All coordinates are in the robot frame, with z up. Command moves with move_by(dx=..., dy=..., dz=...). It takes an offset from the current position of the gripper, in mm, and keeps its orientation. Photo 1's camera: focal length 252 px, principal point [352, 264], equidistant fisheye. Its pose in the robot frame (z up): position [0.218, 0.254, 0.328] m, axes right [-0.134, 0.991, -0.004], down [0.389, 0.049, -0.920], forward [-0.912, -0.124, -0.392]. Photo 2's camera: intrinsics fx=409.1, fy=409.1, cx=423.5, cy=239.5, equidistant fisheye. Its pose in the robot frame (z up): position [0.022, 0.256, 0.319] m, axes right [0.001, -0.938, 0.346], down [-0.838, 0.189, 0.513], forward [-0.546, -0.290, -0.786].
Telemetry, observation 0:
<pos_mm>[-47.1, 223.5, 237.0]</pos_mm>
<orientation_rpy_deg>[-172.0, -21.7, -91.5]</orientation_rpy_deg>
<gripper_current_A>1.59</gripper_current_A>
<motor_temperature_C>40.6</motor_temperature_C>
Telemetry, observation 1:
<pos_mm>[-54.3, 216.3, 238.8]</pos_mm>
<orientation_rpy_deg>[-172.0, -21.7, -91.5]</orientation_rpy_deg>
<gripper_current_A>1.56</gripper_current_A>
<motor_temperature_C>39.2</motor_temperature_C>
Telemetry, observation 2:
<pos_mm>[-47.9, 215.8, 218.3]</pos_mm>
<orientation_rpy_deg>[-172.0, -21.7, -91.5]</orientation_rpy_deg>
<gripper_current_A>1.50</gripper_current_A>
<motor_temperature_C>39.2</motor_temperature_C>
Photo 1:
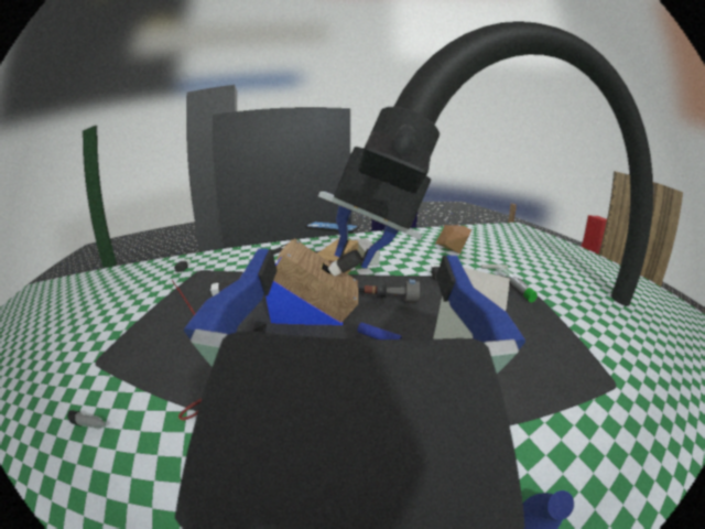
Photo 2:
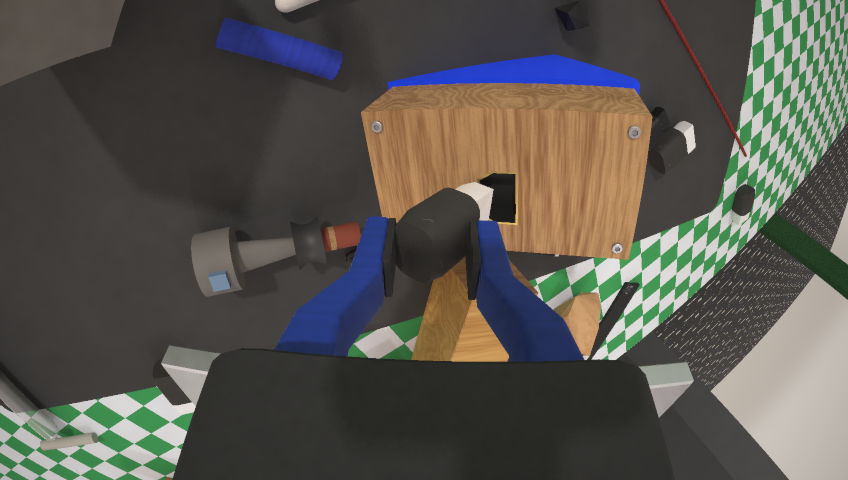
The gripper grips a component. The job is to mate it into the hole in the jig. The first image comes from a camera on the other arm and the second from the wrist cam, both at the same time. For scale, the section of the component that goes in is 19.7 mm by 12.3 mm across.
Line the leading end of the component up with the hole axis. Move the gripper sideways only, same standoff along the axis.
move_by(dx=3.5, dy=-6.0, dz=4.8)
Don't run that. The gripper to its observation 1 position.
move_by(dx=-6.4, dy=0.5, dz=20.5)
